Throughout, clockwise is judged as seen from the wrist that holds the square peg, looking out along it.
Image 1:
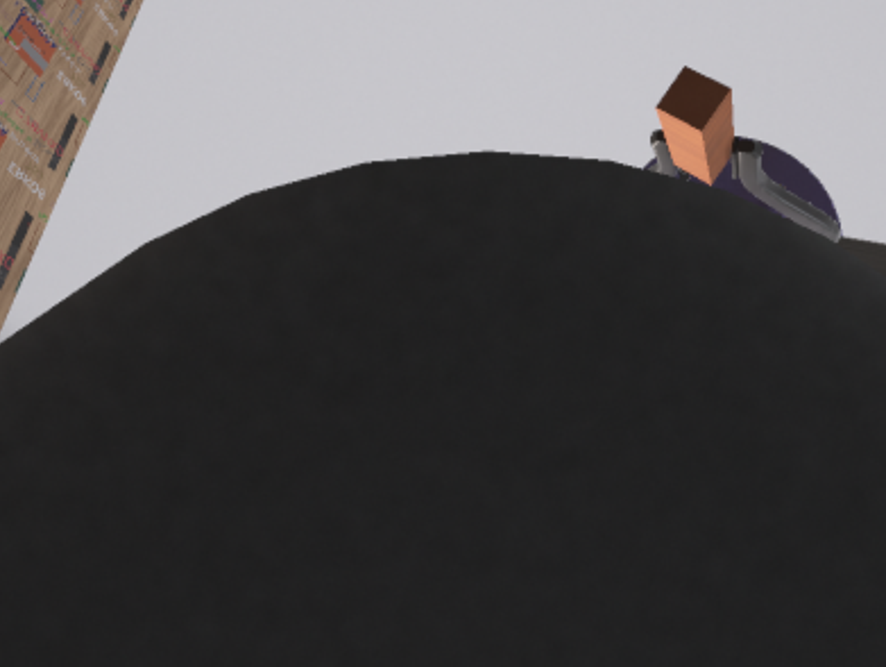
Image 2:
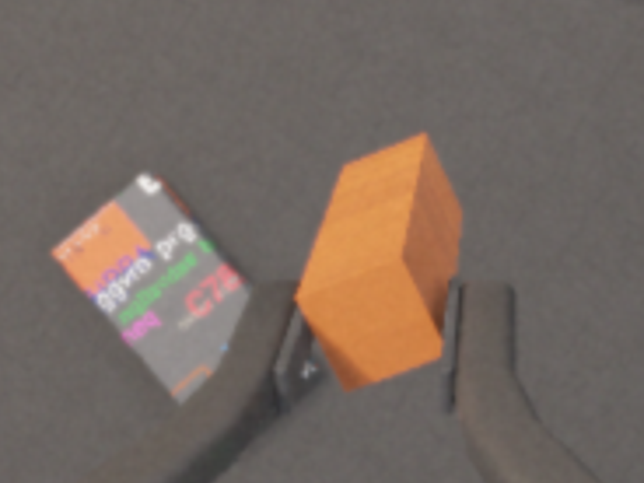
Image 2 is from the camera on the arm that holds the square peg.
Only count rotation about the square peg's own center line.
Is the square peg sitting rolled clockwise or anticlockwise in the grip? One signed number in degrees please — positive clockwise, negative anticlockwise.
-23

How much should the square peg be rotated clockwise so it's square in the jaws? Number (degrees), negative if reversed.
23
